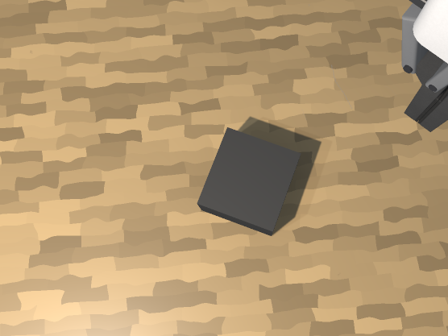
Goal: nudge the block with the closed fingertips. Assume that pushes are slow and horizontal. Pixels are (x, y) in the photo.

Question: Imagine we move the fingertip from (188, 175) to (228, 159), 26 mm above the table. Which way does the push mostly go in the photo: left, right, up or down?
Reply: right

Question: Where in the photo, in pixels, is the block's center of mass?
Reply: (249, 182)

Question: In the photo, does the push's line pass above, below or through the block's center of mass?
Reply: Above it

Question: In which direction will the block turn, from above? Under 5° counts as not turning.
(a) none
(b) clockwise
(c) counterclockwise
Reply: b
